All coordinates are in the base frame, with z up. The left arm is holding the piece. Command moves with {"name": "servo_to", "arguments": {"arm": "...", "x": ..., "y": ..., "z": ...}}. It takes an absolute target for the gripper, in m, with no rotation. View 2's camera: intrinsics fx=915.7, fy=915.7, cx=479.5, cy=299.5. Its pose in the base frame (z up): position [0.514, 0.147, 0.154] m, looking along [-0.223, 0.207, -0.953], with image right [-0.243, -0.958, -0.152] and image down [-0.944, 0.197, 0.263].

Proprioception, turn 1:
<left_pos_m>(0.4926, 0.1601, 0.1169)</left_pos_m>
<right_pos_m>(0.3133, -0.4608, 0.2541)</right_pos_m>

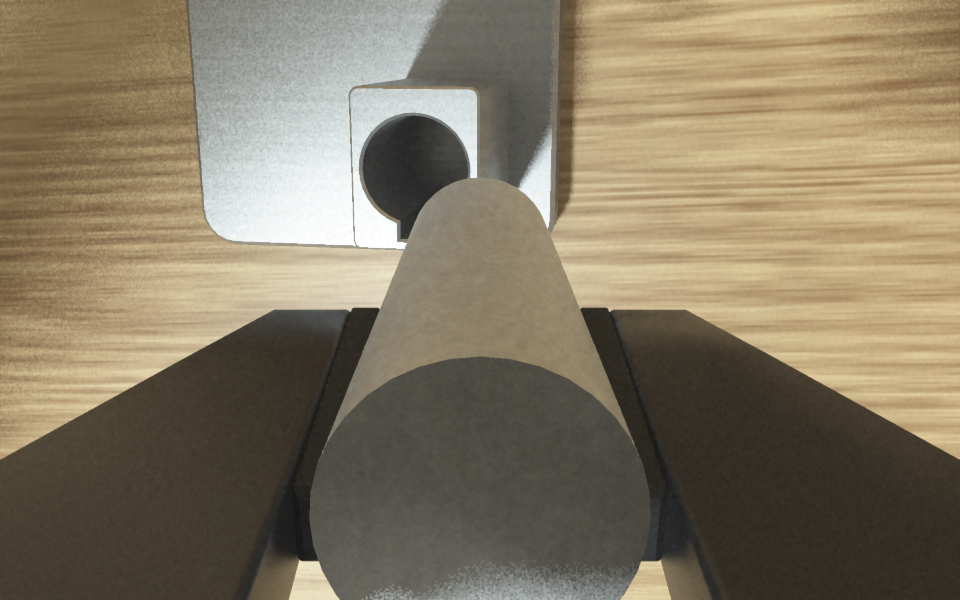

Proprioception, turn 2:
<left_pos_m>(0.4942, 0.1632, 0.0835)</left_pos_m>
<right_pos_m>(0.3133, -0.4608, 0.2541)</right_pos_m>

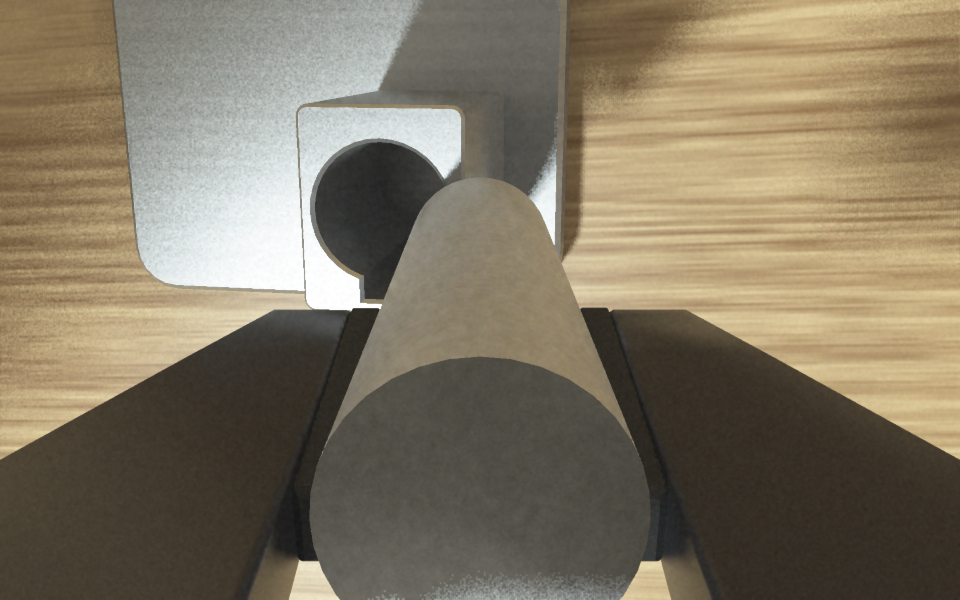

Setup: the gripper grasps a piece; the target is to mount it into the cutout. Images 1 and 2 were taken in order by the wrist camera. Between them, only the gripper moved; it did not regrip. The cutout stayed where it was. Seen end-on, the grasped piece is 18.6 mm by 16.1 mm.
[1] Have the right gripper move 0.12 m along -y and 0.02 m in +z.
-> {"name": "servo_to", "arguments": {"arm": "right", "x": 0.3133, "y": -0.5808, "z": 0.2741}}
